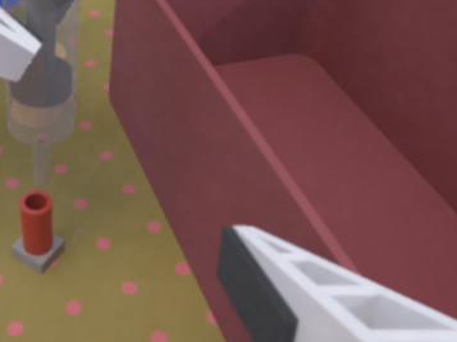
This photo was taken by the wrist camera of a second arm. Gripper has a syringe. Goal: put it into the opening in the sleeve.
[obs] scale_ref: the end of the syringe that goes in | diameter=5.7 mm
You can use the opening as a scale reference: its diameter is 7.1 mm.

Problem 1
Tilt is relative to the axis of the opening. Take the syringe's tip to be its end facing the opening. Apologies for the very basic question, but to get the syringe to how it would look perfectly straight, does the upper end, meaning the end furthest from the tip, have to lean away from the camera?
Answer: No

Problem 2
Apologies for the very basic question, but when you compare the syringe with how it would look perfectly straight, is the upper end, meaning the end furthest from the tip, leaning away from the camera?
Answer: Yes

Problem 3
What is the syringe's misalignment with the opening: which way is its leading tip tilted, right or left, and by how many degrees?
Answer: Left, 2 degrees

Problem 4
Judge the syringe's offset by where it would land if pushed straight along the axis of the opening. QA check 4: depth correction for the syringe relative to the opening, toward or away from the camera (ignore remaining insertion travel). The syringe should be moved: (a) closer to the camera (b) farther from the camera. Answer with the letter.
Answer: a

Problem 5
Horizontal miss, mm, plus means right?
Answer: 2 mm

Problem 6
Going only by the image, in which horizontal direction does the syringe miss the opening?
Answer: Rightward
